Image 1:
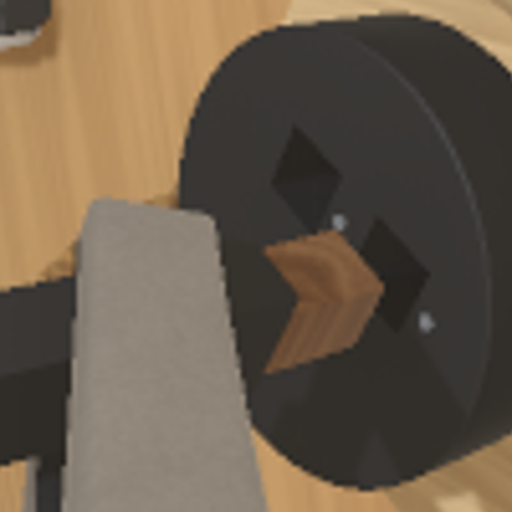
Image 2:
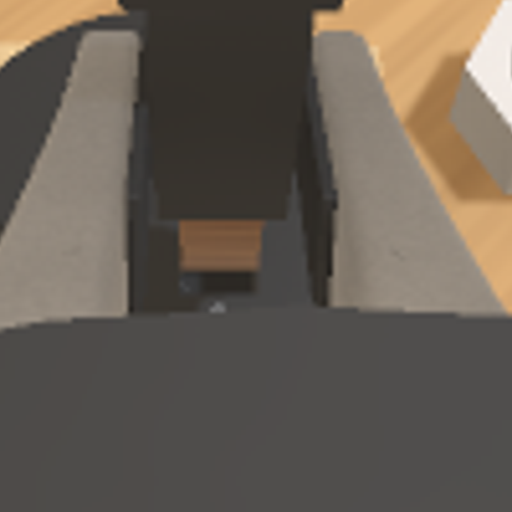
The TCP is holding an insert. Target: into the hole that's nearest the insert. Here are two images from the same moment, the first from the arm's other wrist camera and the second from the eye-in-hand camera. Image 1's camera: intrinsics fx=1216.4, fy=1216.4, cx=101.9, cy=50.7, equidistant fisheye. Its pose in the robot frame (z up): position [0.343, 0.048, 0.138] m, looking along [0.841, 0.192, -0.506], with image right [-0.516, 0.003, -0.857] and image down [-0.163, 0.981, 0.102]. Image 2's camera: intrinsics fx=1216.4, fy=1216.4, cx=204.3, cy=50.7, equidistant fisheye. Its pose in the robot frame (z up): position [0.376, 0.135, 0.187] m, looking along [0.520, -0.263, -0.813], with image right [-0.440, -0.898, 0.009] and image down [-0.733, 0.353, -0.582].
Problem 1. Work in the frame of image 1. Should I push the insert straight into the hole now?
Yes. It's lined up and straight, so push it straight in.
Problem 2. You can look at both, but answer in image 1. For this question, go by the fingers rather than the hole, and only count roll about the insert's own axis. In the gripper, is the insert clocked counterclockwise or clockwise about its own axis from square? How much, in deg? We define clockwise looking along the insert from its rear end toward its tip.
0°
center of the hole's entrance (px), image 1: x=387, y=275
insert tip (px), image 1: x=347, y=287
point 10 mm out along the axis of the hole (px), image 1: x=324, y=294
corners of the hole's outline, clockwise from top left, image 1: x=377, y=214, x=430, y=274, x=396, y=335, x=347, y=276
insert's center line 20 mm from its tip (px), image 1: x=206, y=327
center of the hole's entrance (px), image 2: x=218, y=258
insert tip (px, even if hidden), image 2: x=219, y=236
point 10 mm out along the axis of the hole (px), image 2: x=219, y=223
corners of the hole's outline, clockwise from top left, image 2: x=179, y=223, x=256, y=223, x=257, y=293, x=178, y=293
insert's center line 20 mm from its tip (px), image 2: x=222, y=157
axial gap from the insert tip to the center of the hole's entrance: 6.5 mm
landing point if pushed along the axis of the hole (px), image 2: x=218, y=258
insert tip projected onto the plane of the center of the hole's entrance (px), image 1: x=387, y=275
